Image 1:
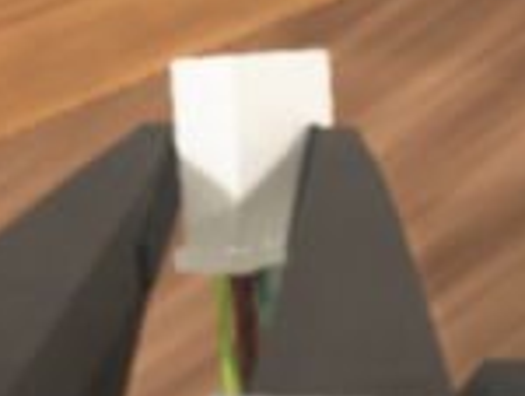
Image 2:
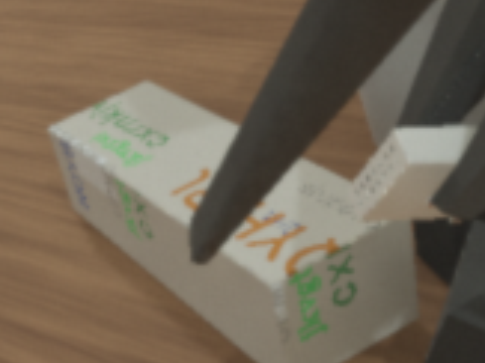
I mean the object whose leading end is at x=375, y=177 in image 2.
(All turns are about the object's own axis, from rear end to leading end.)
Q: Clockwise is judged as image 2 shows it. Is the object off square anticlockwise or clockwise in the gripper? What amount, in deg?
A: Clockwise, 28.0 degrees
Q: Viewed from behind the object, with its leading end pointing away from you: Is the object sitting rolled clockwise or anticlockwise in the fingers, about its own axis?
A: Anticlockwise
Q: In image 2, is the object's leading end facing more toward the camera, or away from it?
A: Toward
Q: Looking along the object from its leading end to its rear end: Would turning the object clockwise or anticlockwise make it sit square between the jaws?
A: Anticlockwise
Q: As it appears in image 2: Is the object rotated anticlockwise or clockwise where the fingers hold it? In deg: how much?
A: Clockwise, 28.0 degrees
